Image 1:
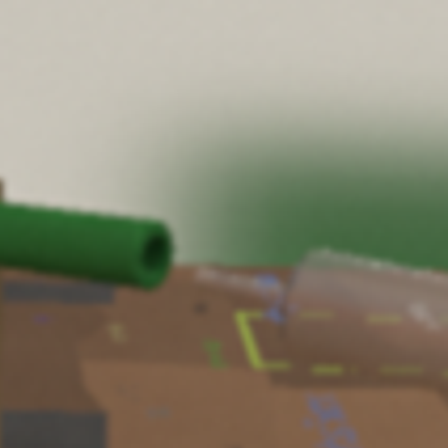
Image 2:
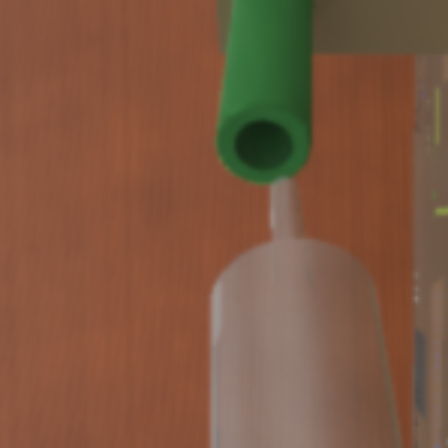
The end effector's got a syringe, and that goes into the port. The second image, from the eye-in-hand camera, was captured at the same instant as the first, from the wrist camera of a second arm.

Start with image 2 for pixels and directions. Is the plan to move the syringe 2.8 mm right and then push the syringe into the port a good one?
No. That move goes the wrong way. Swing the syringe's rear end 4° left, pivoting on its tip. Shift the syringe 2.8 mm left. Then slide it straight in.

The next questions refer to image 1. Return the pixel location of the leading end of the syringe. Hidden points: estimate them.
(200, 278)

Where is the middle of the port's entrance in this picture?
(155, 255)

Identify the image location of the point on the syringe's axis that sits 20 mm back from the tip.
(305, 303)

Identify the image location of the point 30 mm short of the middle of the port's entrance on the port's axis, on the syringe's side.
(312, 276)

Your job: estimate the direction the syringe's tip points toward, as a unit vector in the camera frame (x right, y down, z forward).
[-0.76, -0.21, 0.61]

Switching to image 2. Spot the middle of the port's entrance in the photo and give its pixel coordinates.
(263, 145)

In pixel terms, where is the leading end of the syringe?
(284, 188)

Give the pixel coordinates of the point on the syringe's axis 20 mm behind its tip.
(293, 299)

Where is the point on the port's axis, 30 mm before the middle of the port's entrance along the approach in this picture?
(252, 303)

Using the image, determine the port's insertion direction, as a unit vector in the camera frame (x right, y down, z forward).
[0.00, -0.65, 0.76]

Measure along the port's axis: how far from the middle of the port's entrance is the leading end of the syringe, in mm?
9.2 mm

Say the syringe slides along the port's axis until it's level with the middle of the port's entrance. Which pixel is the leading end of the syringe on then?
(286, 146)

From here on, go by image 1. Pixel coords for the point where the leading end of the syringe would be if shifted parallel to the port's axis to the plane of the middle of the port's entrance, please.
(154, 272)
